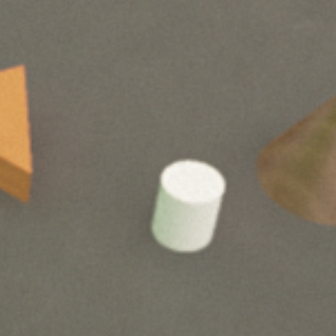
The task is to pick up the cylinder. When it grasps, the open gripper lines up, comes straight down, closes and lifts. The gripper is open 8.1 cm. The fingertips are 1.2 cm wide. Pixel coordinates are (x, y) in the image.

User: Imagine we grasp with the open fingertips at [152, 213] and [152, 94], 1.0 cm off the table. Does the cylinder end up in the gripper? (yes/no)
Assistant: no
